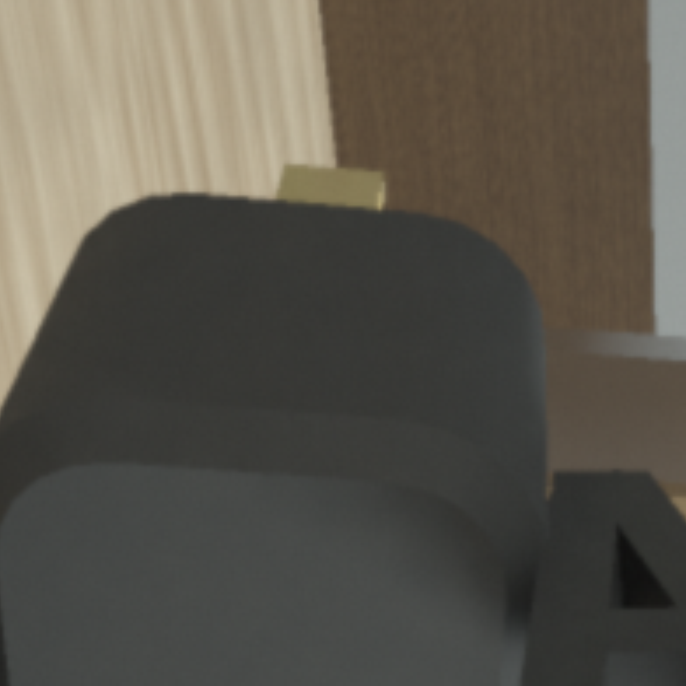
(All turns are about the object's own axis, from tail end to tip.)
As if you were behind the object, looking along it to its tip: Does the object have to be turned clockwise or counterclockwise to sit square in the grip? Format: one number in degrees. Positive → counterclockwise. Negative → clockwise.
8
